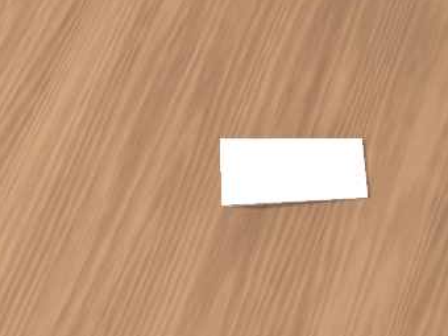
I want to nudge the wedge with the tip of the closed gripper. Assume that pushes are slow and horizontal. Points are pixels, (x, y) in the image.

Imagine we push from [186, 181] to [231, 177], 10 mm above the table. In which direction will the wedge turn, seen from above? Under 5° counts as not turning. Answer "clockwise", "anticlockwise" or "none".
none
